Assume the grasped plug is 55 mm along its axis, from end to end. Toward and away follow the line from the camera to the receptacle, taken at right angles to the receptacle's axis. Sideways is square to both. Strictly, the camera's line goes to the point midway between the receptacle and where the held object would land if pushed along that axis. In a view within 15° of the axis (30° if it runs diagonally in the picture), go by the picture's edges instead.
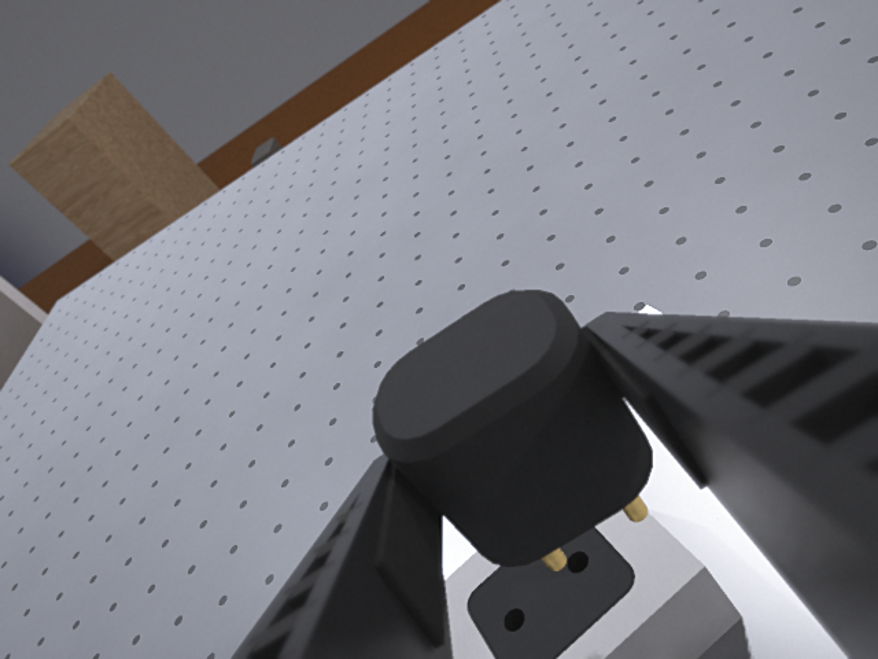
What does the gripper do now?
Twist the grasped plug 12° counterclockwise, as seen from its tail end. Shift the grasped plug 15 mm left and 12 mm to the far side. Then guide it straight in.
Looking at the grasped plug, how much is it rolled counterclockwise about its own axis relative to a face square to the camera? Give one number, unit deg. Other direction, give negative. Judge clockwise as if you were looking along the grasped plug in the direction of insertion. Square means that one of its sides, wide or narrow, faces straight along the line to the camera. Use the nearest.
-8
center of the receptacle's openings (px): (546, 591)
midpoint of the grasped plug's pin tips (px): (597, 538)
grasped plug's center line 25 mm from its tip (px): (544, 468)
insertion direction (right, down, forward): [0.54, 0.65, 0.53]
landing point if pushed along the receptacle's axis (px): (628, 574)
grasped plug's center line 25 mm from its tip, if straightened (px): (538, 469)
